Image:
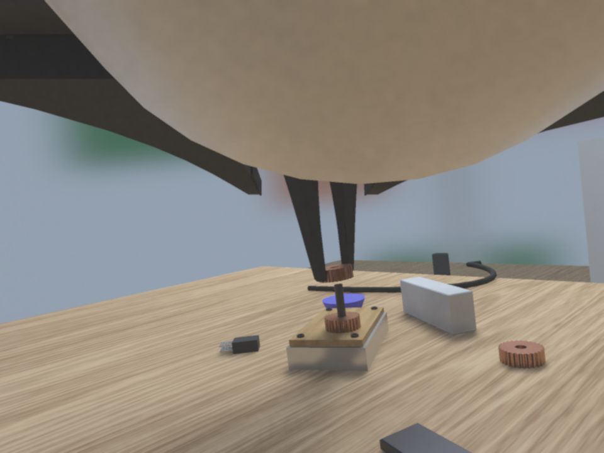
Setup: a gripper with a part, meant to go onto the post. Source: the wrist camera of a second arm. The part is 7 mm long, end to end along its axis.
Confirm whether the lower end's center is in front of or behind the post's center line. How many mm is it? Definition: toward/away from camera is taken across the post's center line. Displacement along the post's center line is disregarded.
Can't tell exactly from this view: somewhere between 9.0 mm in front and 5.0 mm behind. I'd look again from closer, or from another side.
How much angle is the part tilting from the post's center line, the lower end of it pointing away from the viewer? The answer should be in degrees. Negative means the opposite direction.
-1.4
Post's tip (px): [338, 284]
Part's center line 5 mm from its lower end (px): [334, 271]
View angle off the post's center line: 79.3°
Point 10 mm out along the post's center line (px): [336, 268]
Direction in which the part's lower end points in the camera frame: [0.16, 0.99, 0.01]
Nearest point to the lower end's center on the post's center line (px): [337, 279]
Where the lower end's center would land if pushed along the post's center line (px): [336, 284]
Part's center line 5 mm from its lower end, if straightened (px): [335, 271]
